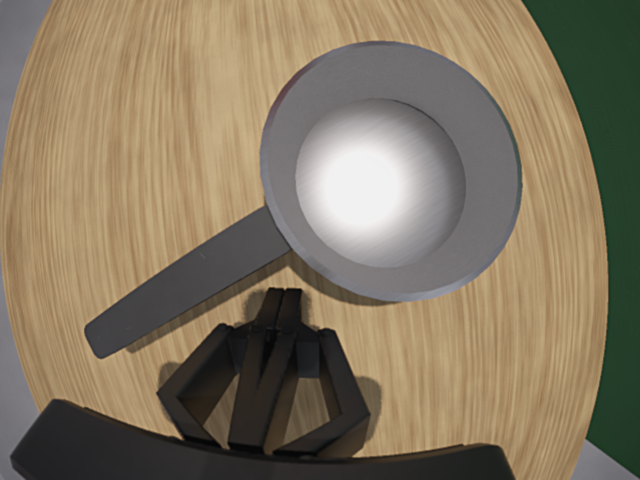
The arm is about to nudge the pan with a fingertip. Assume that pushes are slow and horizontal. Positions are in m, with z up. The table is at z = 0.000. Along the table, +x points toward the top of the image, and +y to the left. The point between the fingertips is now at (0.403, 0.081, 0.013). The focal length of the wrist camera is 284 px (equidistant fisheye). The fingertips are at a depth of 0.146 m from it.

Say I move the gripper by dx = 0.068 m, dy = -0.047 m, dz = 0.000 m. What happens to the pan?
It slides along with almost no turn.

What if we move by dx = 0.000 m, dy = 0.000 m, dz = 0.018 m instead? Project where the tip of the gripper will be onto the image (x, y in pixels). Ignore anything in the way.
(281, 314)

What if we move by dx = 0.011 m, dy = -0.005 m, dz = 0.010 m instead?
(293, 288)

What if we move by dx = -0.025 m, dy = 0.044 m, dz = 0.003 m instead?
(209, 346)
